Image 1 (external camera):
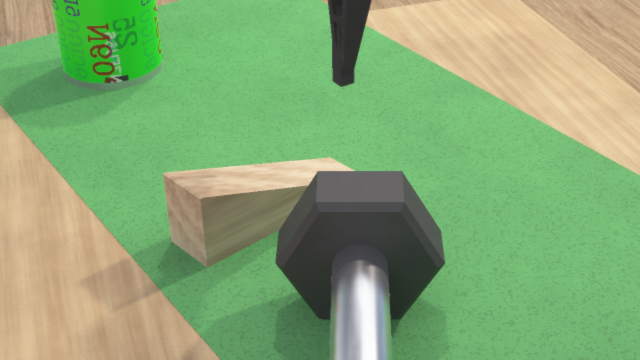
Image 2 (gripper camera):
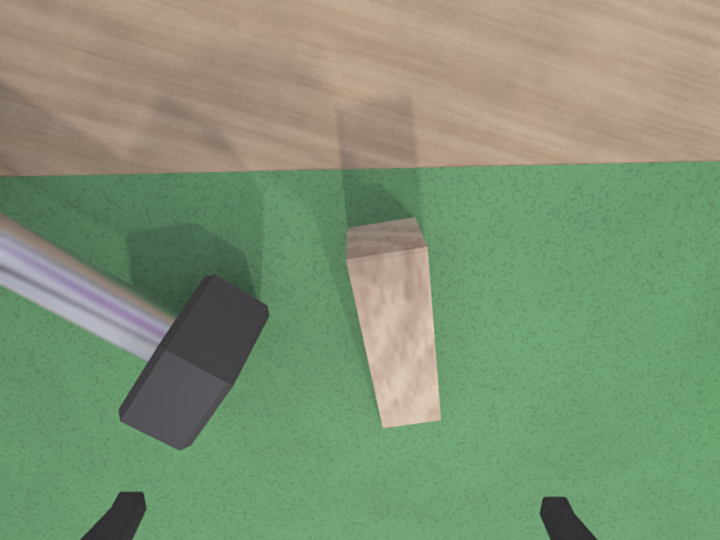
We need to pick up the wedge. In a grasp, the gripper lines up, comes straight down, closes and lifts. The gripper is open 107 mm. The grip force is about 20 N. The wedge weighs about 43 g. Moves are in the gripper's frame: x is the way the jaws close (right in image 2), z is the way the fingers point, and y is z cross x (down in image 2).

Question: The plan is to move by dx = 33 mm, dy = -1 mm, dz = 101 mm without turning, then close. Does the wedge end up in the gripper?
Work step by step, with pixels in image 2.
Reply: Open fingertips: (304, 322) and (537, 326)
Their height above the table: 11 mm
Way in: clear.
The fingers overlap it by 16 mm from their tips.
Width at the pads: 32 mm
Once gripped, the pads press on it about 15° from head-on.
Weight: about 43 g
Center of mass: (395, 313), 7 mm horizontally from the middle of where it's gripped
The pads can hold that.
Answer: Yes
